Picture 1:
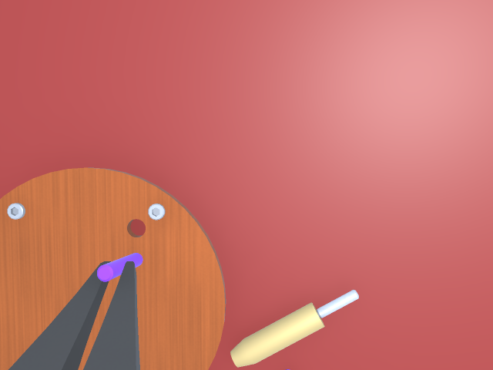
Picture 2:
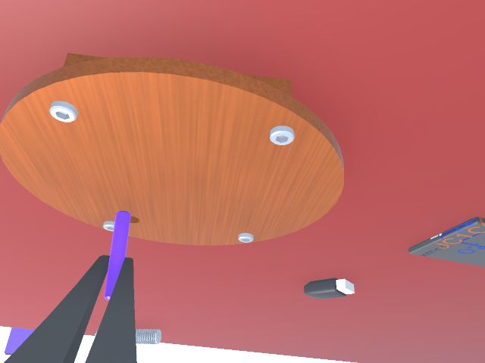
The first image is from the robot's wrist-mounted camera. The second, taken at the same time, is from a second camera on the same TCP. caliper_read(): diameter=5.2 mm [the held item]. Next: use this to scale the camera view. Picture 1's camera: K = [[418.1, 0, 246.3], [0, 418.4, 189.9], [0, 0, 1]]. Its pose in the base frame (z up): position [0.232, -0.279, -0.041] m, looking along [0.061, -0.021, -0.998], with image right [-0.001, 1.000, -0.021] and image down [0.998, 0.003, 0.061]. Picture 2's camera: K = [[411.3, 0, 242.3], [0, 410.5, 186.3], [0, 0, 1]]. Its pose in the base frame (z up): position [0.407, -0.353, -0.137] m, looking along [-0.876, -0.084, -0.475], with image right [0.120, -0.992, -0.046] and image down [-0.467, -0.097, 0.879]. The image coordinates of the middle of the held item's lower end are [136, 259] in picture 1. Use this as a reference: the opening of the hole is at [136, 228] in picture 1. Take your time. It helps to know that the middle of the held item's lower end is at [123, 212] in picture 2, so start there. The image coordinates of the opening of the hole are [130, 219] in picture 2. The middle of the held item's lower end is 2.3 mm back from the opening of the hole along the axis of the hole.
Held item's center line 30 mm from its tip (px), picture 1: [104, 273]
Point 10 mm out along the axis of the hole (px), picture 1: [128, 232]
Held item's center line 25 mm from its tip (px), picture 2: [114, 282]
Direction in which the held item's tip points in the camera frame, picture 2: [0.01, -0.92, 0.40]
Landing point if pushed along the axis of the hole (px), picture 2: [124, 206]
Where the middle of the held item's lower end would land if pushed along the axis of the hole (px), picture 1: [138, 258]
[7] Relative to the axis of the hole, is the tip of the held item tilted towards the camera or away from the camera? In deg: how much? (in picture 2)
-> Towards, 4°
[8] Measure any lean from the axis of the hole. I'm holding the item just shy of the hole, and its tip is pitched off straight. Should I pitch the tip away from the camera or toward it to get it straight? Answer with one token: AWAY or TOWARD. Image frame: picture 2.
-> AWAY
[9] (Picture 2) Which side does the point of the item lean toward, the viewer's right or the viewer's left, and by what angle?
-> The viewer's left, 3°
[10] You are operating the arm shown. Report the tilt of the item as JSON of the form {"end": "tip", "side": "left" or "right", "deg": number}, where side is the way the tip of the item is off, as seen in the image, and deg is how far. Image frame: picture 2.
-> {"end": "tip", "side": "left", "deg": 3}
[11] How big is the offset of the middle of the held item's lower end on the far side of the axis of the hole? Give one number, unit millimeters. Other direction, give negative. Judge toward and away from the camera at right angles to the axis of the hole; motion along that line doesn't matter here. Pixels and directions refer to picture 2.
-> -11.2
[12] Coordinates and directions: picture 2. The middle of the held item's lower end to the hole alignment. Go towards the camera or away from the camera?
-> Away
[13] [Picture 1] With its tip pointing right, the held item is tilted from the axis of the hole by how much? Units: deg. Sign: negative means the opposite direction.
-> 2
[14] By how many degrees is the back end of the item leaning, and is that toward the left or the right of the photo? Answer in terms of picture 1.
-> 2°, toward the left.
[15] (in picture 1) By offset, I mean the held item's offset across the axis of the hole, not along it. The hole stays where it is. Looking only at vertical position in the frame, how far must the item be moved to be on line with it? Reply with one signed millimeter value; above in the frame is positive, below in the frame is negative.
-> +11.5 mm
